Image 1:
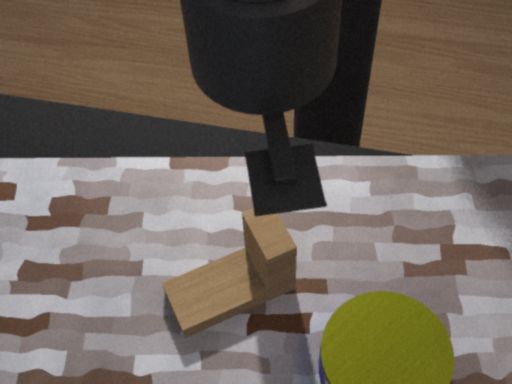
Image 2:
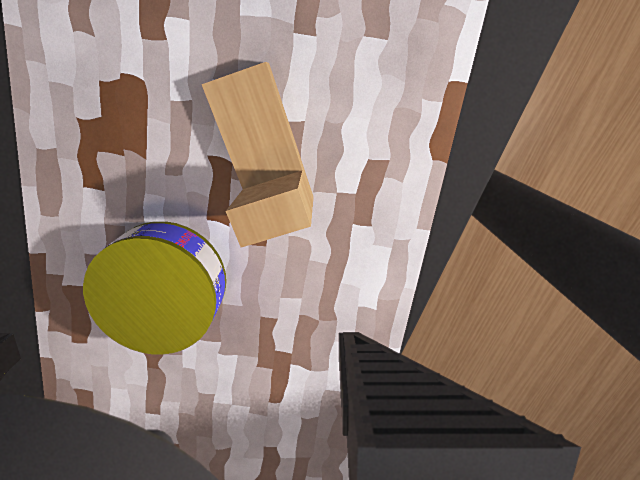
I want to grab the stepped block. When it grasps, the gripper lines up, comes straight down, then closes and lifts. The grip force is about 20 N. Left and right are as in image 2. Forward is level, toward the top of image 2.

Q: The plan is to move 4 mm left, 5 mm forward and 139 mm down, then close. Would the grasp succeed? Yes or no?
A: Yes
